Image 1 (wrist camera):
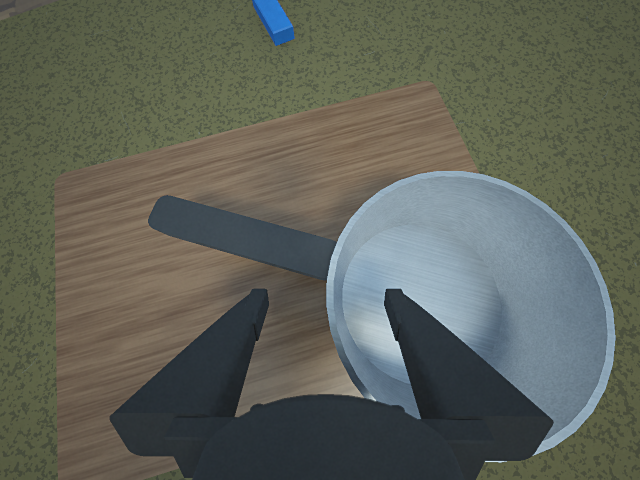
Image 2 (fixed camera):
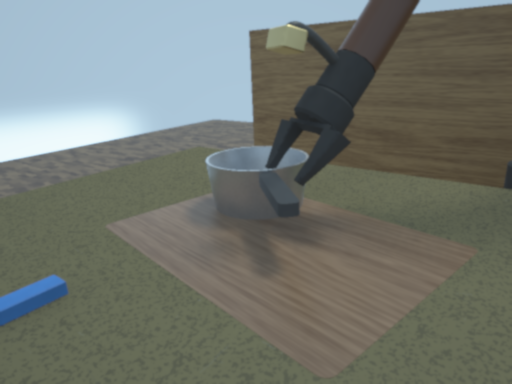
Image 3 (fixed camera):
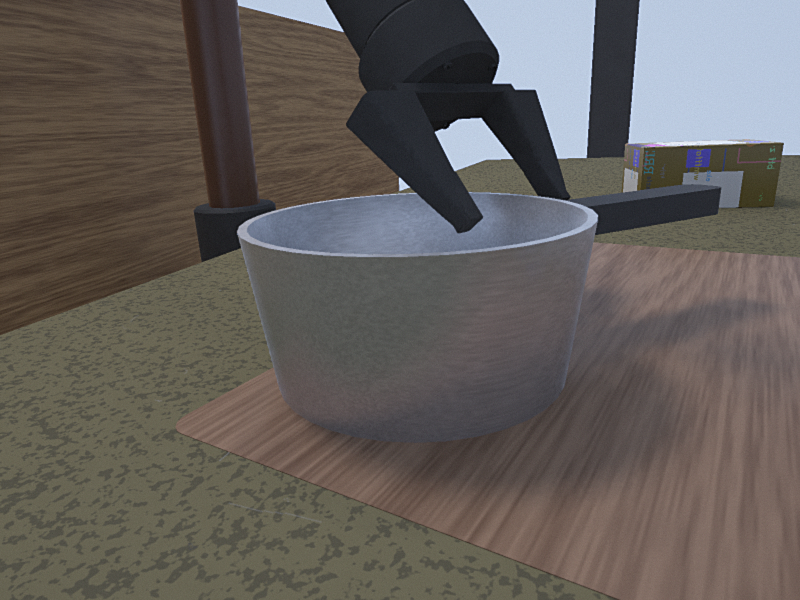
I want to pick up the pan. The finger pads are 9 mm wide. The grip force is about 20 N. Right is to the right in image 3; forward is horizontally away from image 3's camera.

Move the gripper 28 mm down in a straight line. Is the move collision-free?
Yes.
